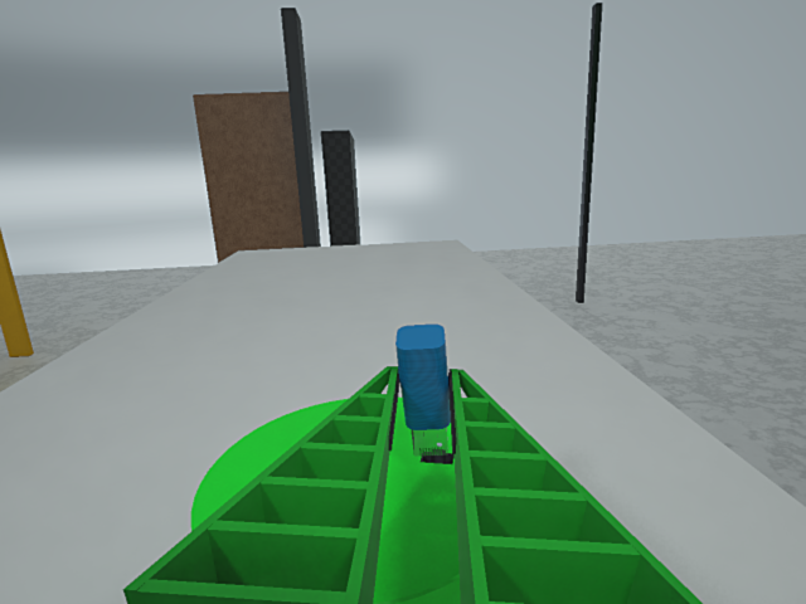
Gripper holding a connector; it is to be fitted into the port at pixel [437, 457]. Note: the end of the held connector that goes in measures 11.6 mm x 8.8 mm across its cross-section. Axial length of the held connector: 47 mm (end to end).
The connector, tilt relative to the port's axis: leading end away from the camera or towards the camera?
away
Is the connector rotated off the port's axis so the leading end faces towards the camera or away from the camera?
away
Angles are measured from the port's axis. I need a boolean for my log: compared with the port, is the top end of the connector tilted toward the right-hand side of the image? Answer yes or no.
no
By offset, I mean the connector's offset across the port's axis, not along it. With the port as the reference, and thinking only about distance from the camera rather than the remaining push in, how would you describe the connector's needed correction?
Further from the camera
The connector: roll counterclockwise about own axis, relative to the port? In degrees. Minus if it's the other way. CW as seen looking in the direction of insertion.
7
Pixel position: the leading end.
[431, 448]
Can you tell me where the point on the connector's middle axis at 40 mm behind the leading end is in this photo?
[422, 355]
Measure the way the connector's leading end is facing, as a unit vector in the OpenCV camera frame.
[0.10, 0.86, 0.50]
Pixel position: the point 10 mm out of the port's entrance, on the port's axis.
[436, 434]
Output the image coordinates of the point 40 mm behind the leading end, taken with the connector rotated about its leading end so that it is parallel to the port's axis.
[427, 339]
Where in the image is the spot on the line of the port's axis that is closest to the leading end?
[436, 431]
